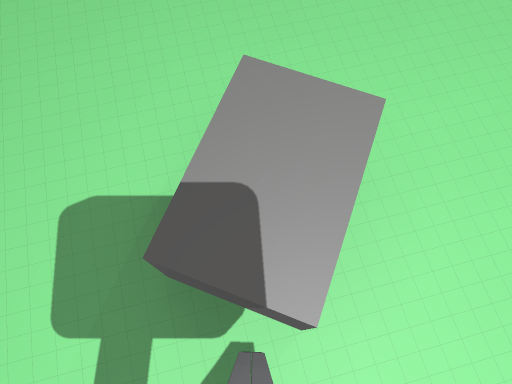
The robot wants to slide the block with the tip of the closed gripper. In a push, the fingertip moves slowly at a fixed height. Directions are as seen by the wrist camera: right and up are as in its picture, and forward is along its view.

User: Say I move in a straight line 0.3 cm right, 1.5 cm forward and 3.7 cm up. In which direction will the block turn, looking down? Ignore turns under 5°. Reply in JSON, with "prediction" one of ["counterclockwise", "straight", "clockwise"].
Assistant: {"prediction": "straight"}

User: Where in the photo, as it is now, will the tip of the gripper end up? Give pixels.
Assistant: [260, 246]
